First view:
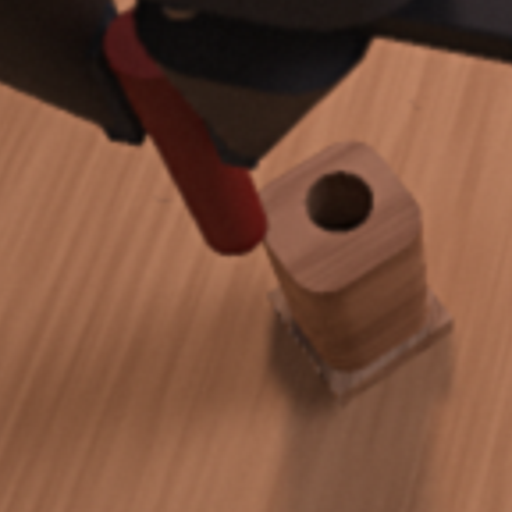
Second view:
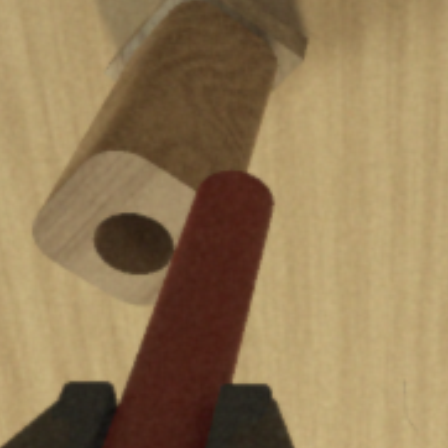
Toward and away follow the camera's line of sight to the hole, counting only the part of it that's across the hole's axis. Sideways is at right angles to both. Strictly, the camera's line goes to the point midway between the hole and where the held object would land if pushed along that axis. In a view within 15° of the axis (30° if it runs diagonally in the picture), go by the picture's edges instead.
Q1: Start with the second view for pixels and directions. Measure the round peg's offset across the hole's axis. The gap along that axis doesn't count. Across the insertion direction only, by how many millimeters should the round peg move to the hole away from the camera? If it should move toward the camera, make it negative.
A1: +17.2 mm

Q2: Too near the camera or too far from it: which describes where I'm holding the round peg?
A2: Too near the camera.

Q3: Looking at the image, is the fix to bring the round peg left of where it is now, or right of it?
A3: The fix is to bring it left.

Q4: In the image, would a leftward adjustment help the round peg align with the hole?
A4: Yes
